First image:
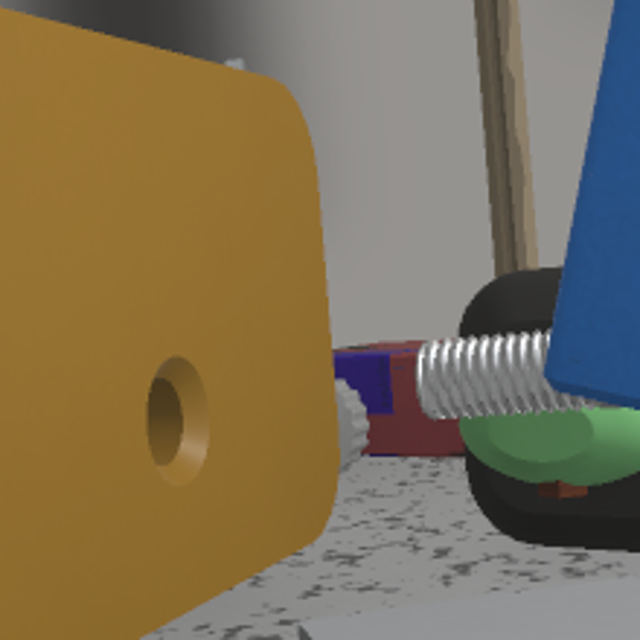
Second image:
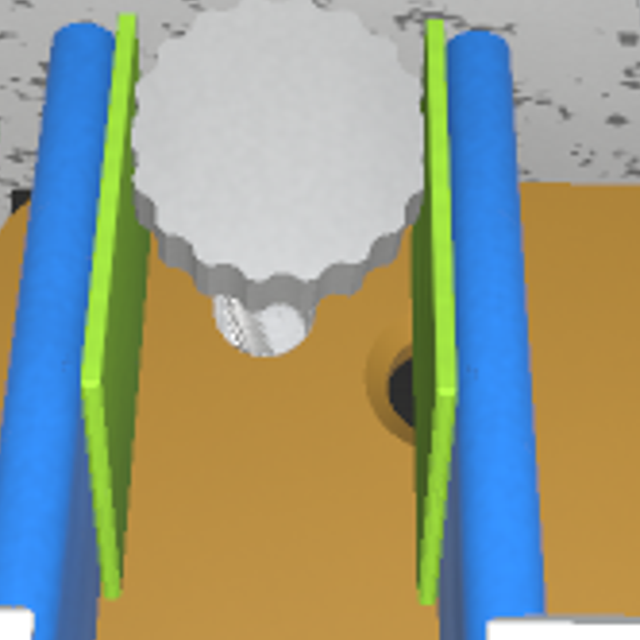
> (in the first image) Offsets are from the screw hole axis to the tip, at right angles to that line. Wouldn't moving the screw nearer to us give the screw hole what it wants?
Yes

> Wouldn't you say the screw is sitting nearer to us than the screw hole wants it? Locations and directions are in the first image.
No

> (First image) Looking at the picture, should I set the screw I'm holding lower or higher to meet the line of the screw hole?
lower

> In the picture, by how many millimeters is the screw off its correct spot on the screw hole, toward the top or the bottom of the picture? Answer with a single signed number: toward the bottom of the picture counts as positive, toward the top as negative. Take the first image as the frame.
-3 mm

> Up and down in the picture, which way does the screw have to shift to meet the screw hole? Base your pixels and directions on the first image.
Down
